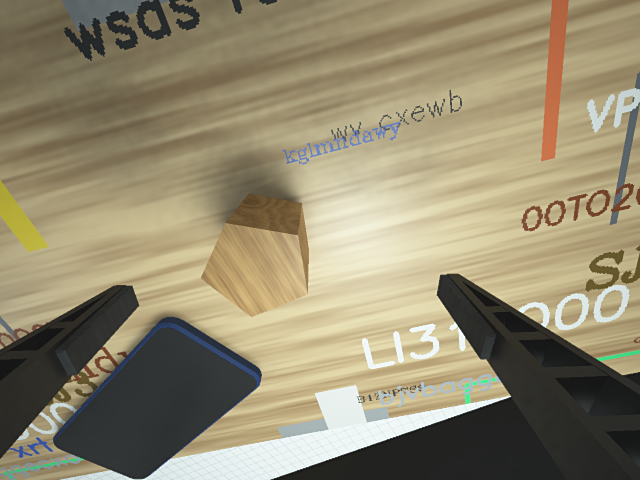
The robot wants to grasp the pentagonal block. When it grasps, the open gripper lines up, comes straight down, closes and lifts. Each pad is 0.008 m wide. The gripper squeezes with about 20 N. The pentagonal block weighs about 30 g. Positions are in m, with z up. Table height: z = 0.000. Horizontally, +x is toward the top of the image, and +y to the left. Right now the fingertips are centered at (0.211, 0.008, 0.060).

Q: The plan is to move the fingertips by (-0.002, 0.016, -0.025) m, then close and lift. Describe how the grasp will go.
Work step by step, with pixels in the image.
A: Open fingertips: (132, 263) and (373, 255)
Their height above the table: 0.034 m
Way in: clear.
The fingers overlap it by 0.006 m from their tips.
Width at the pads: 0.040 m
Once gripped, the pads press on it about 20° from head-on.
Weight: about 30 g
Center of mass: (265, 248), 0.002 m horizontally from the middle of where it's gripped
The pads can hold that.
Answer: It's held firmly, and lifts cleanly.

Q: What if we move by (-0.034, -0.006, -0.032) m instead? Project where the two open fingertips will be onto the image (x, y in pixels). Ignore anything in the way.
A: (207, 313) and (411, 306)

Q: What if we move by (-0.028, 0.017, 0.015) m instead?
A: (77, 398) and (388, 386)

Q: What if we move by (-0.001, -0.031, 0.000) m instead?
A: (232, 296) and (529, 286)

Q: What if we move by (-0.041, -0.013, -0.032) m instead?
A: (222, 325) and (422, 318)
